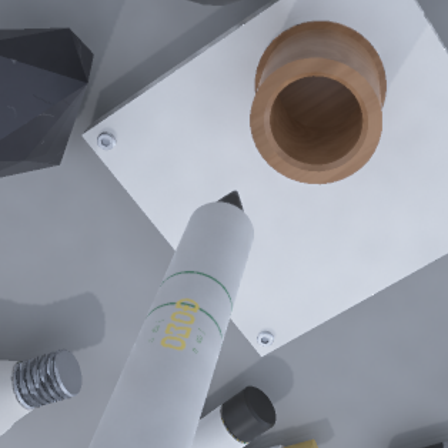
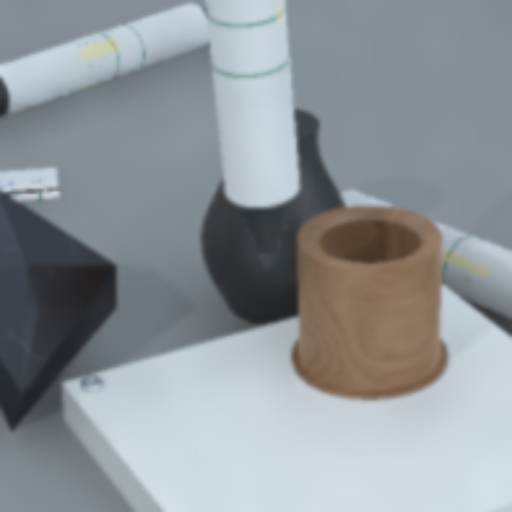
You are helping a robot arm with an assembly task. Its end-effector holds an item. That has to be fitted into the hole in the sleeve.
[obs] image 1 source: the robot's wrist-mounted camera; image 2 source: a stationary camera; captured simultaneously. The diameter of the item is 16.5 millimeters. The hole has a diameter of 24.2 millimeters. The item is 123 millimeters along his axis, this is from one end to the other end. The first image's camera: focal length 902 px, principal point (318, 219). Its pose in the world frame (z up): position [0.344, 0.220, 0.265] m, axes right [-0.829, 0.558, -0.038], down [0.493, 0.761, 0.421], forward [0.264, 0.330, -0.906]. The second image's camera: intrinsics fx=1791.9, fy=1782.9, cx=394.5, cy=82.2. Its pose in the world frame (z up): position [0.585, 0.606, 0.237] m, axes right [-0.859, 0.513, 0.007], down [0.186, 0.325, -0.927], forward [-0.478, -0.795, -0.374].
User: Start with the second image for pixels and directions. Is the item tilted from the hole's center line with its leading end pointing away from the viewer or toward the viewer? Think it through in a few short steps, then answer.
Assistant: If it were straight, the item would be seen about 62° from end-on
It's seen about 59° from end-on
Its back end leans 62 - 59 = 3° toward the viewer, so its leading end points away from the viewer
So: away
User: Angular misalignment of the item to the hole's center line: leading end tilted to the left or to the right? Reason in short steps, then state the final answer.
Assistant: Leading end at (269, 267)
50 mm back along its center line: (251, 70)
If it were straight, that would be at (265, 63)
The difference has a component of 13.4 px to the left
At about 4.64 px/mm, that's 13.4 / 4.64 = 2.9 mm
Its back end leans asin(2.9 / 50) = 3° that way, so its leading end points to the right
So: right
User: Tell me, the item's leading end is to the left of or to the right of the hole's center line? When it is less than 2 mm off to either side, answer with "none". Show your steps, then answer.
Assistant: Leading end at (269, 267), hole at (370, 236)
Gap along the axis ≈ 1.3 mm
Pushed straight in, it lands at (269, 272)
Its miss has a component of 100.5 px to the left
Scale that way ≈ 4.31 px/mm
Offset = 100.5 / 4.31 = 23.3 mm
So: left
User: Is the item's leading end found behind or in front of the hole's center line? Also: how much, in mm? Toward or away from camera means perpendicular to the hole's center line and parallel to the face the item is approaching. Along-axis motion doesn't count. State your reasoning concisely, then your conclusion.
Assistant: The second image: leading end at (269, 267), hole at (370, 236)
The first image: leading end at (235, 193), hole at (316, 123)
Let g be the gap along the axis, d the offset away from the second image's camera, and s the offset to the right in the second image
s ≈ -23.3 mm
In the second image it looks -7.0 mm out along the axis: 0.89 g + 0.45 d + 0.01 s = -7.0
In the first image it looks 21.1 mm out along the axis: 0.32 g - 0.92 d - 0.2 s = 21.1
Solving: g = 1.2 mm, d = -17.4 mm
So: 17.4 mm in front
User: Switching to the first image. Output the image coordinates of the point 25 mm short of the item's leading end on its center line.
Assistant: (217, 240)
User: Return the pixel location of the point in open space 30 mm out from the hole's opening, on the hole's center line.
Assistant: (310, 165)
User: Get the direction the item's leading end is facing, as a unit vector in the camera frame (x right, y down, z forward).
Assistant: [0.09, -0.48, 0.87]
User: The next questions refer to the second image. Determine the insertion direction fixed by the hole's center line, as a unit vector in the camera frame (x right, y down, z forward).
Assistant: [-0.01, 0.93, 0.37]
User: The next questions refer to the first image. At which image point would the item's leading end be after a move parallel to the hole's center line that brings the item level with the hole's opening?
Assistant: (235, 191)
